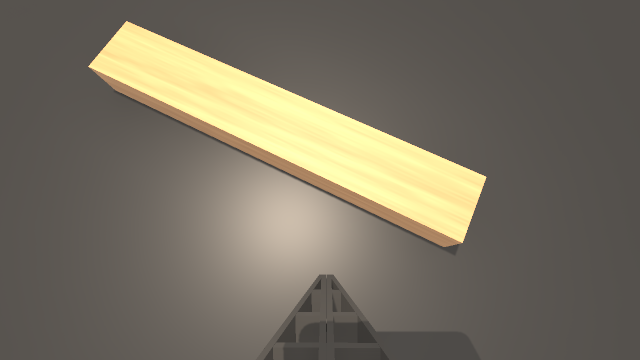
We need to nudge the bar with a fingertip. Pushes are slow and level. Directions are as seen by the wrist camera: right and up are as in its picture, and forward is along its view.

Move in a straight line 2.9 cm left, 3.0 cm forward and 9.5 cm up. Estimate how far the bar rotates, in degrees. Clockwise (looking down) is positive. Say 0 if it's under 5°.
-11

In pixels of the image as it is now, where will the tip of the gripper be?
(277, 110)
